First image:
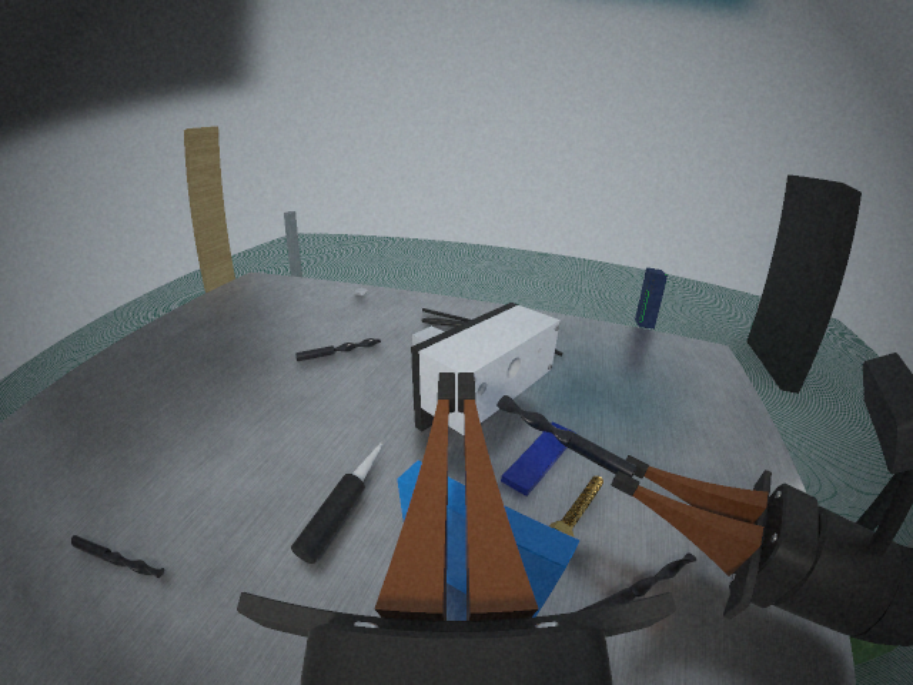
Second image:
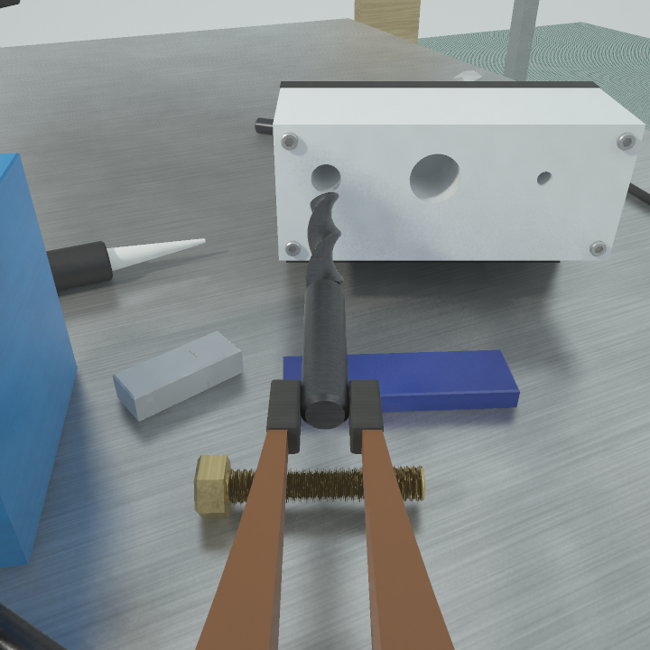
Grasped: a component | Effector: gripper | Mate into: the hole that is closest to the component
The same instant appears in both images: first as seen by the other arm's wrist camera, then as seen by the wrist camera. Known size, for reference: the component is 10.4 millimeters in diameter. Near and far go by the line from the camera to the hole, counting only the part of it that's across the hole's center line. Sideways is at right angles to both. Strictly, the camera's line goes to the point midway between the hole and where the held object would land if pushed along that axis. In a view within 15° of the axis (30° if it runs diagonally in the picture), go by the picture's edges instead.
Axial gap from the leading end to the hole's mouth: 17.3 mm
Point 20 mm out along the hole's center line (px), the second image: (326, 202)
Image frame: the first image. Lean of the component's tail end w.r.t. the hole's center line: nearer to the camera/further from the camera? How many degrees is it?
Further, 1°
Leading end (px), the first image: (501, 400)
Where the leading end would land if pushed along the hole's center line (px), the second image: (324, 180)
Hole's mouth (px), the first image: (482, 389)
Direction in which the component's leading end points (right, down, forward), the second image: [0.00, -0.60, 0.80]
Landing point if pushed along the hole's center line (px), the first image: (481, 390)
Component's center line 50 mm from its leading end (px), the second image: (324, 282)
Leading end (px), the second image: (324, 200)
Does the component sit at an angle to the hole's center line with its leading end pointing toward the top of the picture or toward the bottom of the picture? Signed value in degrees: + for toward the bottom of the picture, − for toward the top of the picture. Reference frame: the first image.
-1
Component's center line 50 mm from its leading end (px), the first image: (563, 435)
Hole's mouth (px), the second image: (326, 178)
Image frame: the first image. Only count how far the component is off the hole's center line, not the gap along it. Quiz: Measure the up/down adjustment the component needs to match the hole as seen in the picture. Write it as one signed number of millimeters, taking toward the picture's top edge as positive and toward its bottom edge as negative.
+0.7 mm
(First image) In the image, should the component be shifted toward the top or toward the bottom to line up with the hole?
Toward the top
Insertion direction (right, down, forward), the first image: [-0.73, -0.34, 0.59]
